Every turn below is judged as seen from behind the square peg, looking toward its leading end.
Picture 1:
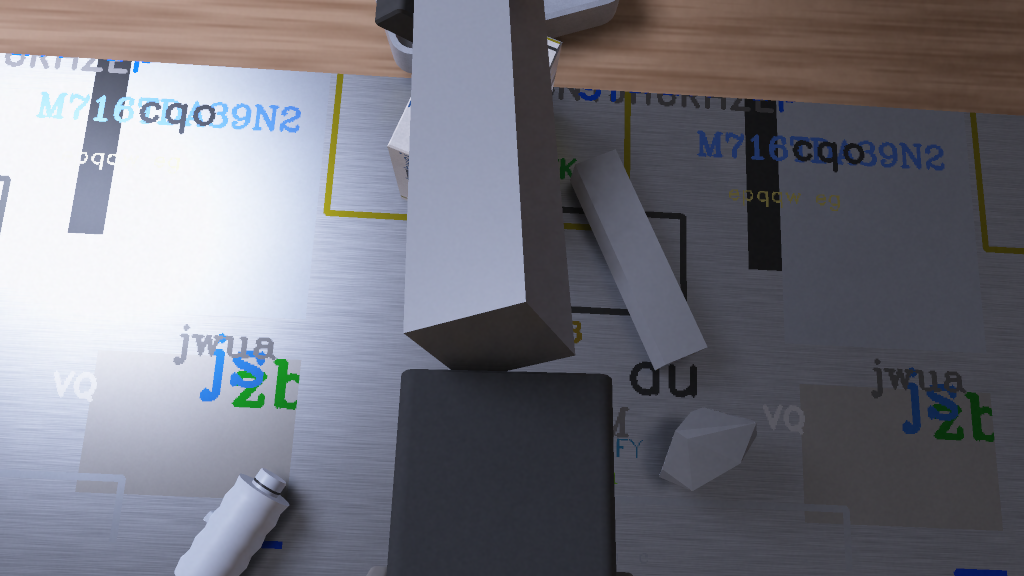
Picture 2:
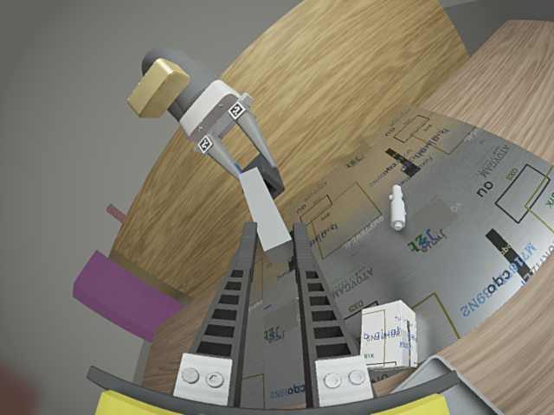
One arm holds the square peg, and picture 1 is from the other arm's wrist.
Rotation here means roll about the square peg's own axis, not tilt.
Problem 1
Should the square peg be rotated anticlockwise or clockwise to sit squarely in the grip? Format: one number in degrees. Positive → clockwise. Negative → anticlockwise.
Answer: 18
